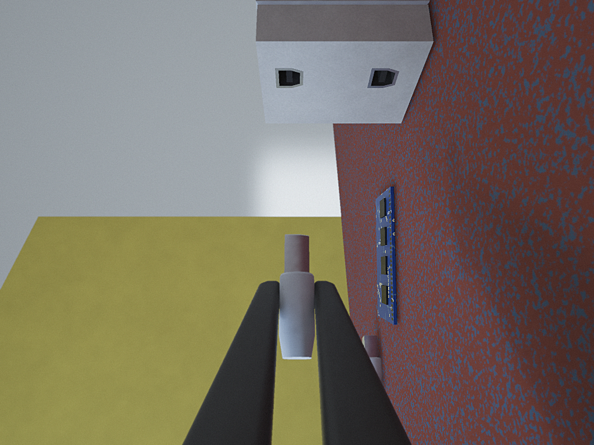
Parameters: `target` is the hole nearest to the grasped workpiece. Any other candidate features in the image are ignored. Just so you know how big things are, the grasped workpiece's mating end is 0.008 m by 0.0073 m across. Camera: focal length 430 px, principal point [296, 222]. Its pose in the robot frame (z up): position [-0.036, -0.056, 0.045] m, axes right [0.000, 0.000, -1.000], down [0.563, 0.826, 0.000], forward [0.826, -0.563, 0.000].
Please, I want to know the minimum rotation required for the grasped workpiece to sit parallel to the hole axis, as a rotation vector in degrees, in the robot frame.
[0, 0, 0]

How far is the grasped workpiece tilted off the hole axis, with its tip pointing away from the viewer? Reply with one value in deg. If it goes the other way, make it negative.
0

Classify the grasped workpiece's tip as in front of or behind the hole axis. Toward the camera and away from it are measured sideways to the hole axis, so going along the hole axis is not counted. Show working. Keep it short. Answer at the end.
Tip at [296, 238], hole at [289, 78]
Gap along the axis ≈ 61.9 mm
Pushed straight in, it lands at [296, 75]
Its miss has a component of 3.4 px toward the viewer
Scale that way ≈ 1.87 px/mm
Offset = 3.4 / 1.87 = 1.8 mm
Answer: in front

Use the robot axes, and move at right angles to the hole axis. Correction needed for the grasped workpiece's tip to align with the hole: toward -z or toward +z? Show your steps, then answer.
Move to the right ≈ -2.7 mm, along [0.01, 0.00, -1.00]
Move away from the viewer ≈ 1.8 mm, along [0.97, -0.23, 0.01]
z: -2.7 × -1.0 + 1.8 × 0.01 = 2.7 mm
Answer: +z

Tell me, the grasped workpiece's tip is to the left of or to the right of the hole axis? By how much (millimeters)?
2.7 mm right

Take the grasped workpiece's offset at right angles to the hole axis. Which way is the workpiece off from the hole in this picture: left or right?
right

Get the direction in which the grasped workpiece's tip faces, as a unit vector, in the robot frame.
[-0.23, -0.97, 0.00]

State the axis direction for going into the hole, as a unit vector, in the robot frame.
[-0.23, -0.97, 0.00]

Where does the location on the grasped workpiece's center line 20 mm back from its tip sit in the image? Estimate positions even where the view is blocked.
[296, 303]

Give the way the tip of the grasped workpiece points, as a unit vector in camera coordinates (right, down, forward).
[0.00, -0.93, 0.36]

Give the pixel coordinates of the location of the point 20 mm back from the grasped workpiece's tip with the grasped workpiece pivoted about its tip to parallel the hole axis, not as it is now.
[297, 303]
